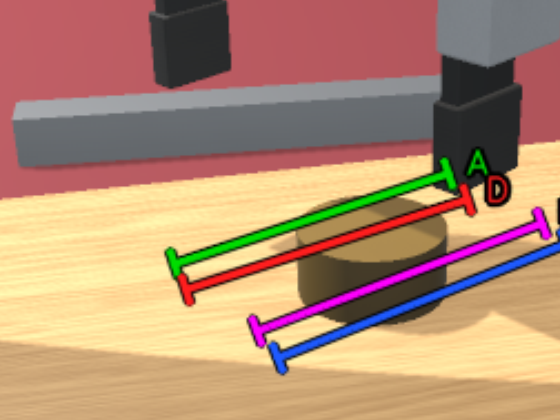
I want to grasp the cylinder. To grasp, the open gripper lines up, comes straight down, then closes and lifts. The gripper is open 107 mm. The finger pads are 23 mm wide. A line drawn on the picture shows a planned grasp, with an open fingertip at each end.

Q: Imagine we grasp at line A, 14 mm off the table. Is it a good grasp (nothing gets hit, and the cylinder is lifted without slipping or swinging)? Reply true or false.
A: false
